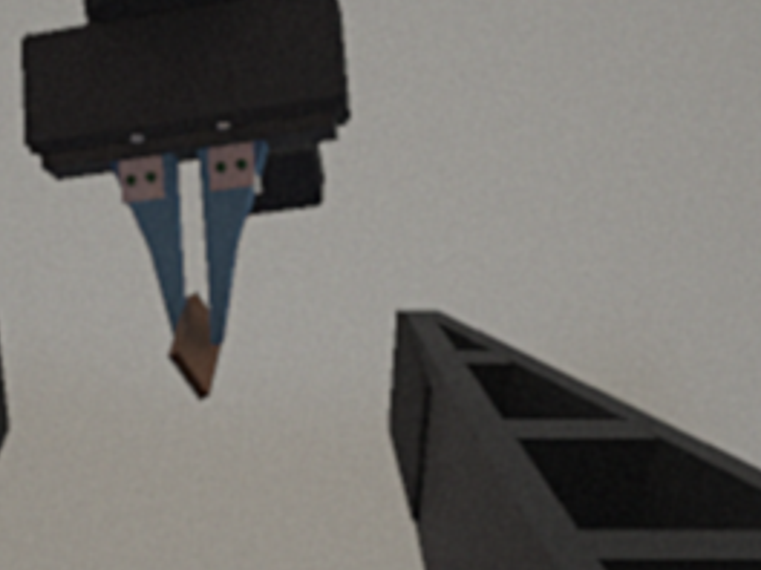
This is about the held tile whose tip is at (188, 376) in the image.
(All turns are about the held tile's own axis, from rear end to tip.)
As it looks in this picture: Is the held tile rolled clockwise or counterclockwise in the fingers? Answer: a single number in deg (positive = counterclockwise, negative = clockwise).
21
